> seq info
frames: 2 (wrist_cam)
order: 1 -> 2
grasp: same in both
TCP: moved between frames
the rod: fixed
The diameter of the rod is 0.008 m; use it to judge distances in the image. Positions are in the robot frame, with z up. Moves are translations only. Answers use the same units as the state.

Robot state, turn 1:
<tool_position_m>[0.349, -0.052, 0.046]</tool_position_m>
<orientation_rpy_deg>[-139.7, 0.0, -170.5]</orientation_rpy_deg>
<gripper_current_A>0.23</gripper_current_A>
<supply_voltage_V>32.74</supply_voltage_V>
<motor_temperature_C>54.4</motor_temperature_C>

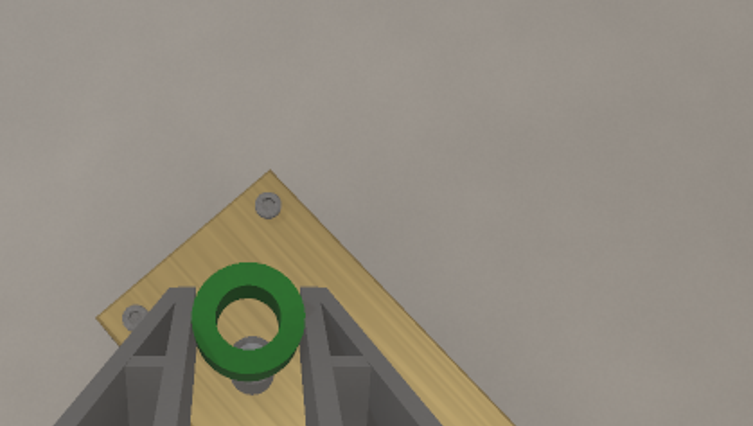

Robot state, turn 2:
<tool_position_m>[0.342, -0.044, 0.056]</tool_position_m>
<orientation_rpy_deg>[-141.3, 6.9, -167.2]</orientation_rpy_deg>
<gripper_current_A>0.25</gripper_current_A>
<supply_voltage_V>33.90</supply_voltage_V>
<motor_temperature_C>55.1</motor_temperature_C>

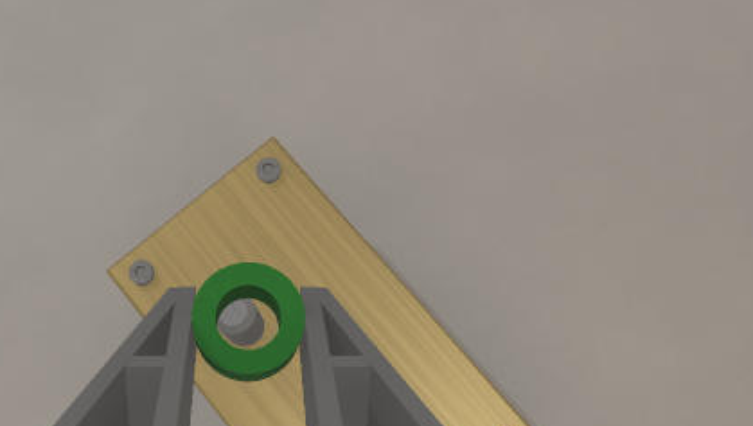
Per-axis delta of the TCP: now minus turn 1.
[-0.007, 0.008, 0.010]

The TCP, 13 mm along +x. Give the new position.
[0.355, -0.044, 0.056]

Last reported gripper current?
0.25 A
